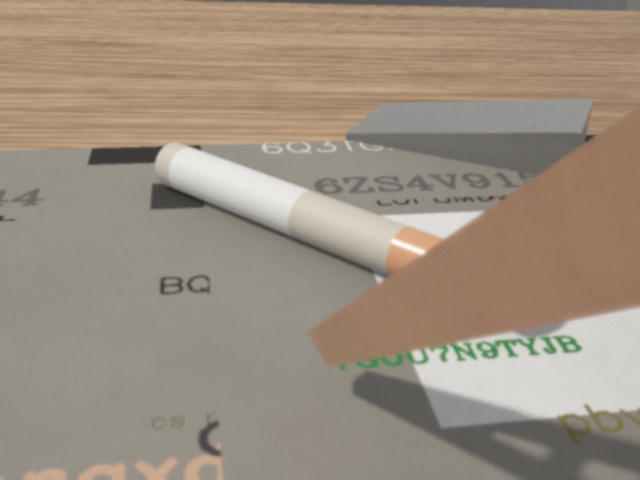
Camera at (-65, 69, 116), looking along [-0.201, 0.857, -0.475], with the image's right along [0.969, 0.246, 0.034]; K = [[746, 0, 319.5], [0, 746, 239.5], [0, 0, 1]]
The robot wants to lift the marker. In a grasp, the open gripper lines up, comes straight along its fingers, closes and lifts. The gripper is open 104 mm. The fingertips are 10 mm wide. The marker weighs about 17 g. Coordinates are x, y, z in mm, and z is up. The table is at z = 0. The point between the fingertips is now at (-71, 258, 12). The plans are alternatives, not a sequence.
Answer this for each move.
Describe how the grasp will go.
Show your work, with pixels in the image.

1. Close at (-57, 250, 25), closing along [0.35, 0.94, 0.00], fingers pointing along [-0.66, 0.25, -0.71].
Open fingertips: (411, 328) and (572, 176)
Their height above the table: 25 mm
Way in: clear.
Between the pads: nothing. They close 8 mm short of it.
Answer: The fingers miss it, and close on air.

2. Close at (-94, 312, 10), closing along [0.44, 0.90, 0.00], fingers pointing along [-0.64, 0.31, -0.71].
Open fingertips: (303, 231) and (473, 144)
Their height above the table: 10 mm
Way in: a finger hits the solid steel wedge at (499, 132).
Answer: A finger hits the solid steel wedge on the way in.
